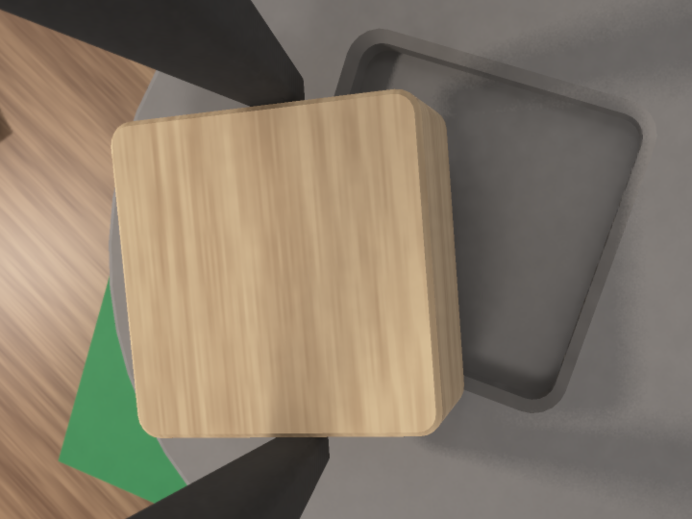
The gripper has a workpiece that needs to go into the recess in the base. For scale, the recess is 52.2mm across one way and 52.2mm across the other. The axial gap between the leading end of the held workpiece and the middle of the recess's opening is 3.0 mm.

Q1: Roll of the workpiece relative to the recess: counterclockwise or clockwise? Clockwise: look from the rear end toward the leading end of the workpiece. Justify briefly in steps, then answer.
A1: Across its leading end, its midline runs from [304, 127] to [327, 402]
Matched to the recess, that would run from [356, 133] to [278, 393]
So it's rolled about 22° counterclockwise
Answer: counterclockwise
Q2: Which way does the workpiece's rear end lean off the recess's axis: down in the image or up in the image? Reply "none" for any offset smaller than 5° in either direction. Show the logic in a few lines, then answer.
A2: Leading end at [316, 267]
20 mm back along its center line: [269, 274]
If it were straight, that would be at [273, 271]
The difference has a component of 3.5 px down in the image
At about 6.49 px/mm, that's 3.5 / 6.49 = 0.5 mm
Its rear end leans asin(0.5 / 20) = 1° that way, so its leading end points up in the image
Answer: none
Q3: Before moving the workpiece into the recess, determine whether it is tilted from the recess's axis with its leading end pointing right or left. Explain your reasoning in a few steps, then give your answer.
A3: Leading end at [316, 267]
20 mm back along its center line: [269, 274]
If it were straight, that would be at [273, 271]
The difference has a component of 3.9 px left
At about 6.1 px/mm, that's 3.9 / 6.1 = 0.6 mm
Its rear end leans asin(0.6 / 20) = 2° that way, so its leading end points right
Answer: right
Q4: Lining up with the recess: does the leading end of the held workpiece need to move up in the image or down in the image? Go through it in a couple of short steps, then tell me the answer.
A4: Leading end at [316, 267], recess at [454, 219]
Gap along the axis ≈ 3.0 mm
Pushed straight in, it lands at [321, 266]
Its miss has a component of 46.9 px down in the image
Scale that way ≈ 5.55 px/mm
Offset = 46.9 / 5.55 = 8.5 mm
Answer: up
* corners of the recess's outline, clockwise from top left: [363, 34], [651, 119], [546, 408], [279, 309]
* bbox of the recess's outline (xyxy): [279, 34, 651, 408]
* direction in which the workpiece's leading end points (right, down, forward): [0.23, -0.09, 0.97]
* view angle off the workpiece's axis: 21°
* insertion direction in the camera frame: [0.20, -0.06, 0.98]
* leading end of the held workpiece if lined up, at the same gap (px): [451, 219]
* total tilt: 2°
